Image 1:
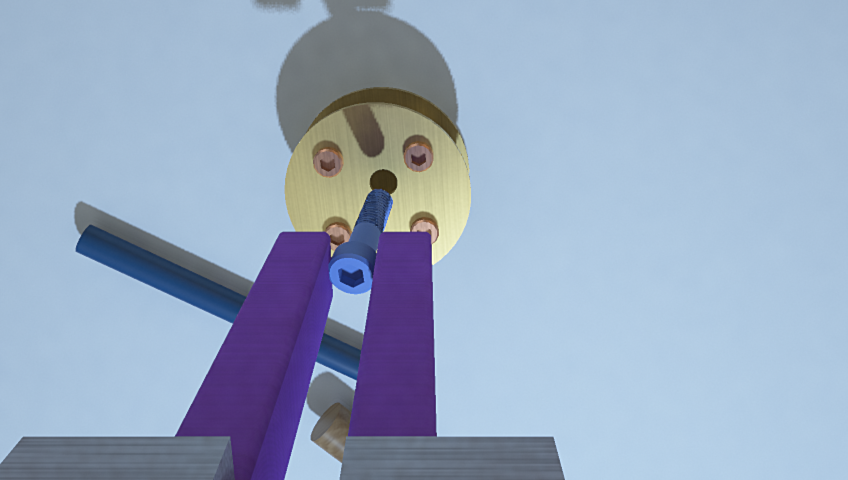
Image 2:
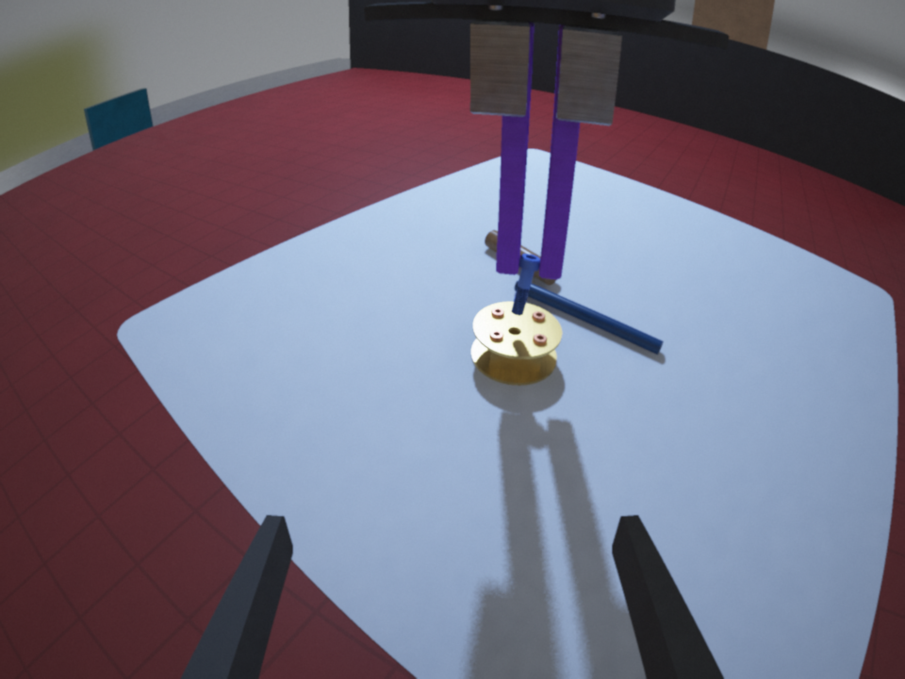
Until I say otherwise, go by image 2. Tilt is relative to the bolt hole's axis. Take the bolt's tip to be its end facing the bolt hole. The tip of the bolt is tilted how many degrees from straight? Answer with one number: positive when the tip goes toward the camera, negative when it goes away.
+10°

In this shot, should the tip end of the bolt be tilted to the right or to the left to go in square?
It should be tilted to the right.

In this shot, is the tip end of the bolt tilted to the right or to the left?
It's tilted to the left.

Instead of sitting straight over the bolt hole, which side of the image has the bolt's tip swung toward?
Left
